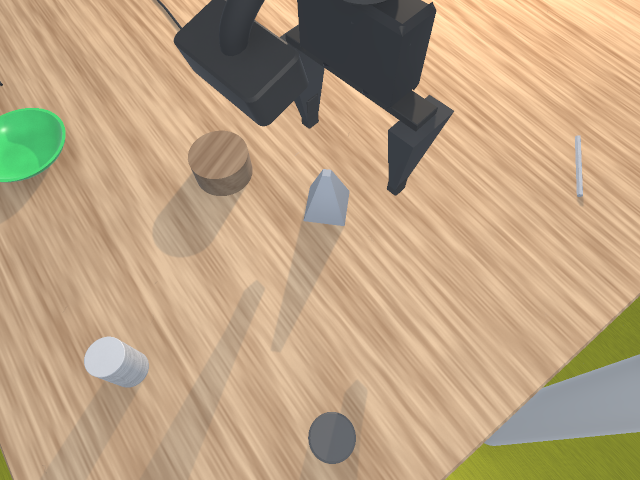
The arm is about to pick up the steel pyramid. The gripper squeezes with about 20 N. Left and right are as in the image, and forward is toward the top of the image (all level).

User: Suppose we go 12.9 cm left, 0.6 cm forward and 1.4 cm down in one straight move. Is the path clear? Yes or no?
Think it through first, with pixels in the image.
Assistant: Path of the gripper's tip: (351, 153) to (197, 160)
Height above the table: 5.5 cm to 4.0 cm
Nothing is in the way.
Answer: Yes
